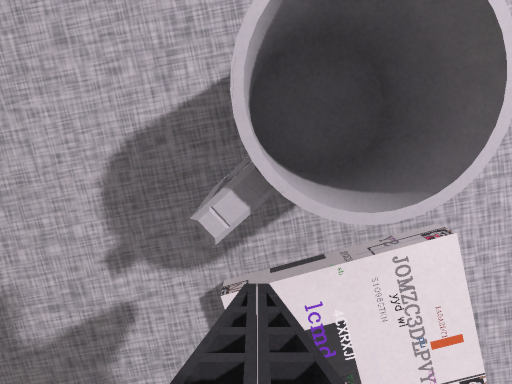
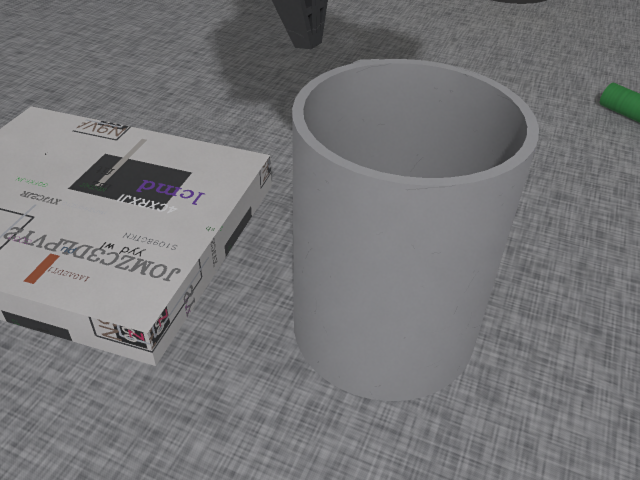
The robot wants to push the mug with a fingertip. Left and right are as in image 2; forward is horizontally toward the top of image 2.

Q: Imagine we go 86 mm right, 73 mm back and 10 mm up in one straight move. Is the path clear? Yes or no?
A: No
